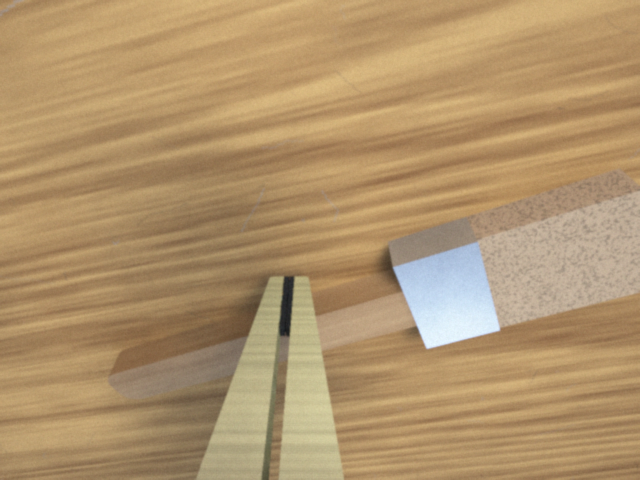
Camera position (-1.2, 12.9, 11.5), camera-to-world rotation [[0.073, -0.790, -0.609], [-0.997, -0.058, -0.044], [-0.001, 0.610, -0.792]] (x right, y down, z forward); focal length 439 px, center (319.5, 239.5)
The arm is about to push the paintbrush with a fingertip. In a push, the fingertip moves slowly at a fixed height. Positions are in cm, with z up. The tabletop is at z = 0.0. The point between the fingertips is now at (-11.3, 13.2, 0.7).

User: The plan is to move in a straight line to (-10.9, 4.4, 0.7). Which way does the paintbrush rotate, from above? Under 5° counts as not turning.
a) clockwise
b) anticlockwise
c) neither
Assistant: a

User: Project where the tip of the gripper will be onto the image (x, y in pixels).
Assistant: (552, 285)

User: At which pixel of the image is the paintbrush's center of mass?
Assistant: (389, 302)
